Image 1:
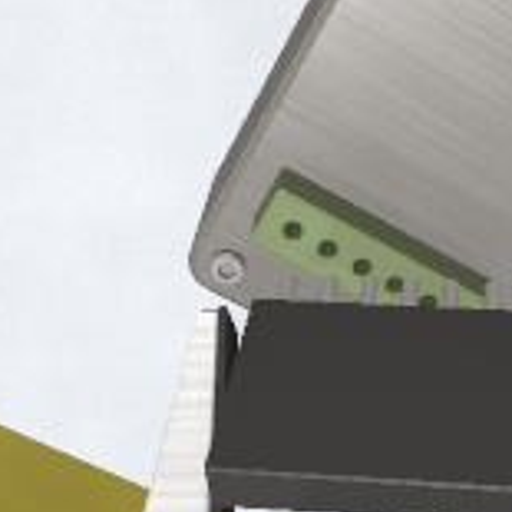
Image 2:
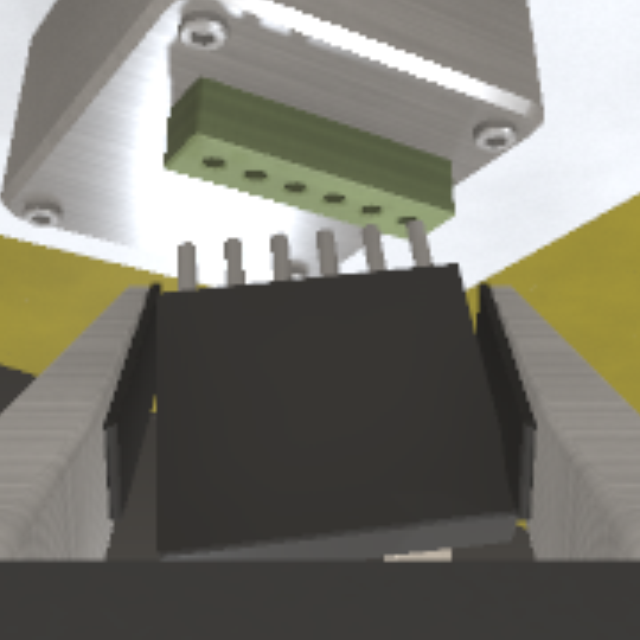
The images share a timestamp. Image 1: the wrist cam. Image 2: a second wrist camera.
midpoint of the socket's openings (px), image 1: (379, 277)
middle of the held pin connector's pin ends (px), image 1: (390, 282)
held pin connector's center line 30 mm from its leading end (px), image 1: (364, 465)
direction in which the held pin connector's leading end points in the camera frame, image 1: [0.12, -0.70, 0.71]
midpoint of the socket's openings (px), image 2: (314, 194)
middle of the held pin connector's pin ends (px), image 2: (301, 236)
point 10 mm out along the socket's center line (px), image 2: (314, 277)
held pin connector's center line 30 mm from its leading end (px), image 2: (335, 500)
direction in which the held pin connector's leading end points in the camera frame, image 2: [-0.11, -0.69, 0.72]
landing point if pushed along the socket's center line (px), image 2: (302, 201)
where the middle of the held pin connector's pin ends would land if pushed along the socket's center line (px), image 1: (389, 266)
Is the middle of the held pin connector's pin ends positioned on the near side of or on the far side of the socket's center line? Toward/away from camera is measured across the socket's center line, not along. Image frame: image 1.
near side
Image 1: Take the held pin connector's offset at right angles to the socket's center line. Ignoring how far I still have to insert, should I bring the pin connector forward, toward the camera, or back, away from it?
I should bring it back.
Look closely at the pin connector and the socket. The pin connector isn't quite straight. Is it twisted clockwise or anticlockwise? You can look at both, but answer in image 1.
anticlockwise
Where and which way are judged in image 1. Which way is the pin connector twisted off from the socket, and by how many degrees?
Counterclockwise, 32°
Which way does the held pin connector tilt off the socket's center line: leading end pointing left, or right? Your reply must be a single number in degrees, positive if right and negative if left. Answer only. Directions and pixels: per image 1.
+7
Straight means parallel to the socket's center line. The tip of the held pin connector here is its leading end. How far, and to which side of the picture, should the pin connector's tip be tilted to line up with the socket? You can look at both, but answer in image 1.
7° to the left
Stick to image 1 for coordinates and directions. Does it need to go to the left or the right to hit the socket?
left
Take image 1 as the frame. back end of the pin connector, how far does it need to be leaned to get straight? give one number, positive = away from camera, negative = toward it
-11°
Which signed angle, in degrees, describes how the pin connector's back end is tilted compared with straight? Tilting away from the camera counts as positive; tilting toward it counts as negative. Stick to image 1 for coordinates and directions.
+11°
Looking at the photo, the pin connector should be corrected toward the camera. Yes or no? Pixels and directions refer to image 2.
Yes
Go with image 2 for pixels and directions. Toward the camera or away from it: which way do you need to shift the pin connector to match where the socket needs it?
Toward
